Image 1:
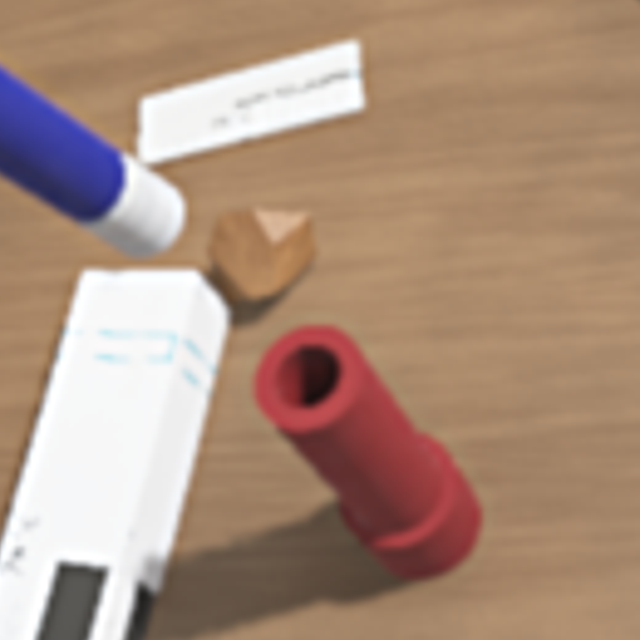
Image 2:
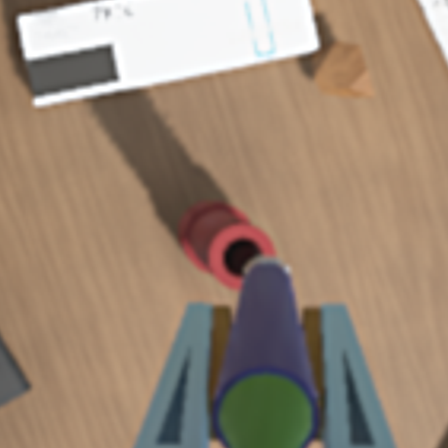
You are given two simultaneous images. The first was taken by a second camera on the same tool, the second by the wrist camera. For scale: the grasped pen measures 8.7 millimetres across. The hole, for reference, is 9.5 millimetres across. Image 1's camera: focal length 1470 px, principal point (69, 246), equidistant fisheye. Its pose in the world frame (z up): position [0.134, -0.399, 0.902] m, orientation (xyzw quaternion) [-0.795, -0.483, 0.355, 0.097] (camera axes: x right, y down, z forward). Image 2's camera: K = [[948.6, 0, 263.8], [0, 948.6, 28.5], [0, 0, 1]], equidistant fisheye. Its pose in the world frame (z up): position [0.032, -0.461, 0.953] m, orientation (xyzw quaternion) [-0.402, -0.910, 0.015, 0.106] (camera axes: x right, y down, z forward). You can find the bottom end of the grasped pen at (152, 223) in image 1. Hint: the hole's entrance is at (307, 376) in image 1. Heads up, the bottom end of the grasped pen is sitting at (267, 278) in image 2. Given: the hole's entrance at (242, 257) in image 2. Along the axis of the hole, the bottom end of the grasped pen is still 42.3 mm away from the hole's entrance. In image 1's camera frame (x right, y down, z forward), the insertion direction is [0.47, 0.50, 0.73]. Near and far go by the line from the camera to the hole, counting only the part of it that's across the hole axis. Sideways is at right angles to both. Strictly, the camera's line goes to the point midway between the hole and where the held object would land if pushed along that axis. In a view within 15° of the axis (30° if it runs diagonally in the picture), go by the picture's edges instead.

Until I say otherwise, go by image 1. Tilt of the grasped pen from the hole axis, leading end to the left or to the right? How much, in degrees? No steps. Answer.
10.0° right
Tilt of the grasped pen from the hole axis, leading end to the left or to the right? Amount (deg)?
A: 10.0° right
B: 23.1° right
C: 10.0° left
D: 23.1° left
A
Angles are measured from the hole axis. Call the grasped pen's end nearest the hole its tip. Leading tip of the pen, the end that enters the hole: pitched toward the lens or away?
Away
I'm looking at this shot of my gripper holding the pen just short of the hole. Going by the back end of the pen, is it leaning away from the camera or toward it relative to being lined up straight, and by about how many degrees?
Toward the camera, 4.1°
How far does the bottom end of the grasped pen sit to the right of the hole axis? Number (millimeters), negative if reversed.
-2.8
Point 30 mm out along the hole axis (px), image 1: (217, 263)
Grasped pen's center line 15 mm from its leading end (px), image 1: (74, 171)
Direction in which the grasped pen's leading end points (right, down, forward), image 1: [0.56, 0.34, 0.75]
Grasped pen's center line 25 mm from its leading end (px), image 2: (267, 297)
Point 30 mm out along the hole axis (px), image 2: (267, 276)
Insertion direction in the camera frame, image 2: [-0.18, 0.11, 0.98]
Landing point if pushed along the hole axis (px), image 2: (232, 251)
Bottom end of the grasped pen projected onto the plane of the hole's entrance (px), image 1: (290, 389)
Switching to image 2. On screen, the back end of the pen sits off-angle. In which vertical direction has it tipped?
Up
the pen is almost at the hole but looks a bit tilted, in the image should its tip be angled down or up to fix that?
its tip should be angled up.
